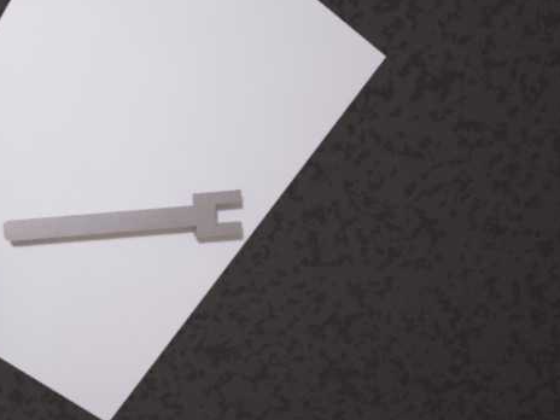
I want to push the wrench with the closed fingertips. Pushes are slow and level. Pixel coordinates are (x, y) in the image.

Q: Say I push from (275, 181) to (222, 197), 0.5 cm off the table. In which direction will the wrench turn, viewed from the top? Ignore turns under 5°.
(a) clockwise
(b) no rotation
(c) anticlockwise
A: b
